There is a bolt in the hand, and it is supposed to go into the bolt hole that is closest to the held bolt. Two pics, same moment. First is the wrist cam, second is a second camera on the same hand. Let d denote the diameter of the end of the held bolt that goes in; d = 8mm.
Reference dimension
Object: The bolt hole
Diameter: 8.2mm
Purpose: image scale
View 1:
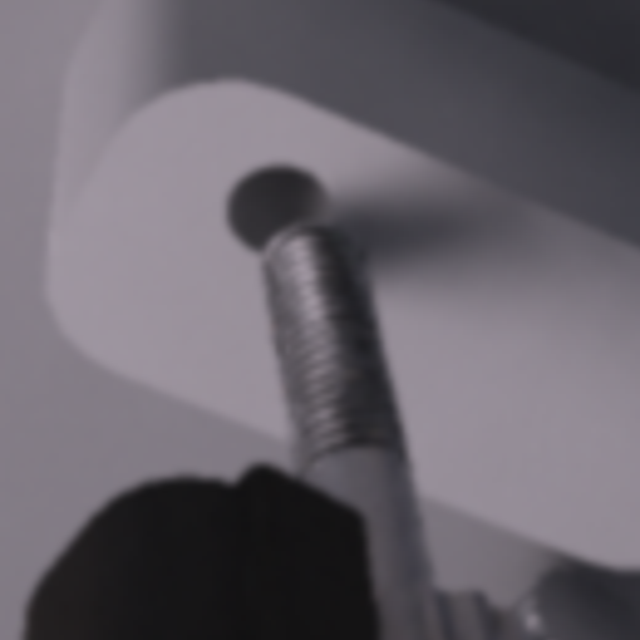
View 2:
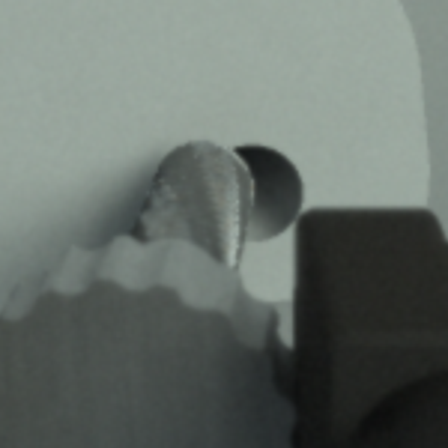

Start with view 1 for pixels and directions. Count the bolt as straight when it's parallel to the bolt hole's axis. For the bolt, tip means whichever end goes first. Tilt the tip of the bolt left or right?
Right

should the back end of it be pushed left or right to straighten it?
left

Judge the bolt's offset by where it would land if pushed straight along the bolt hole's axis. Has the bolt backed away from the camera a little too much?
Yes

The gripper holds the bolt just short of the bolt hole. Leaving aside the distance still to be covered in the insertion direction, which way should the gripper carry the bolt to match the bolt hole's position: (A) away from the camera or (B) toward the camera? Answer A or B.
B

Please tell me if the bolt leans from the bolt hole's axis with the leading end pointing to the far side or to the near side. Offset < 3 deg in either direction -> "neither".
near side

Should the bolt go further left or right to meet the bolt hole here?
left

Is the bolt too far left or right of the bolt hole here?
right
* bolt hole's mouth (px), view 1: (279, 211)
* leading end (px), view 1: (312, 257)
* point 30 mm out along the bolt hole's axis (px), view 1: (299, 478)
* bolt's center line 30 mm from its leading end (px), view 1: (373, 578)
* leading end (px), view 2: (204, 187)
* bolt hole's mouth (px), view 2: (251, 194)
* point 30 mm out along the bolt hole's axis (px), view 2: (281, 375)
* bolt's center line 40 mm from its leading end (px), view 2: (135, 408)
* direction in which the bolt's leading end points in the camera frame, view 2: [0.14, -0.15, 0.98]
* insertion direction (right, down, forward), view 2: [0.00, -0.22, 0.98]
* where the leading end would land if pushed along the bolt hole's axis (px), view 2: (203, 179)
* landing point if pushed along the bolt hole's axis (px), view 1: (311, 245)

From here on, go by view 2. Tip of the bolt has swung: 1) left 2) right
2

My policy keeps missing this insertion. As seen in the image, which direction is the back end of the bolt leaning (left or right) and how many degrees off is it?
Left, 7 degrees
